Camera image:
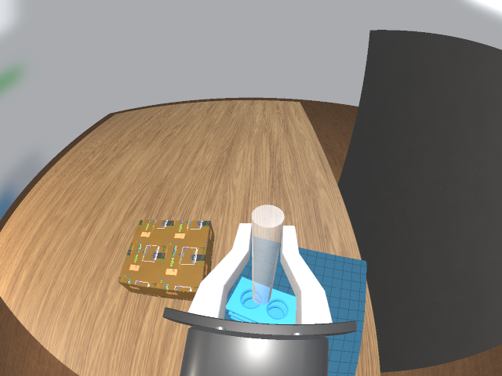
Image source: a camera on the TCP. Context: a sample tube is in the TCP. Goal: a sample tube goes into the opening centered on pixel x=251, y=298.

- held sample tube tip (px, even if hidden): (261, 297)
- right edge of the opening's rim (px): (260, 298)
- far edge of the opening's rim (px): (251, 290)
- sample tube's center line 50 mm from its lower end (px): (263, 275)
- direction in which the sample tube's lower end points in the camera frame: [0.01, 0.79, 0.61]
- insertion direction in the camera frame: [0.02, 0.74, 0.67]
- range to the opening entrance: 22.9 cm
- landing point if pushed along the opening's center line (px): (261, 299)
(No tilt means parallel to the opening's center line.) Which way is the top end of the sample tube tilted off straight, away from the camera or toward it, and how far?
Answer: Away from the camera, 5 degrees
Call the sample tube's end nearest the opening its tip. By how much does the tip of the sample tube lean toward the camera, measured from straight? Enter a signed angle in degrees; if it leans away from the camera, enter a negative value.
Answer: 5°
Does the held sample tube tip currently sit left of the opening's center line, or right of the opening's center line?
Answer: right
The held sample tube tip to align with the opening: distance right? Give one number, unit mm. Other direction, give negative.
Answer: -11
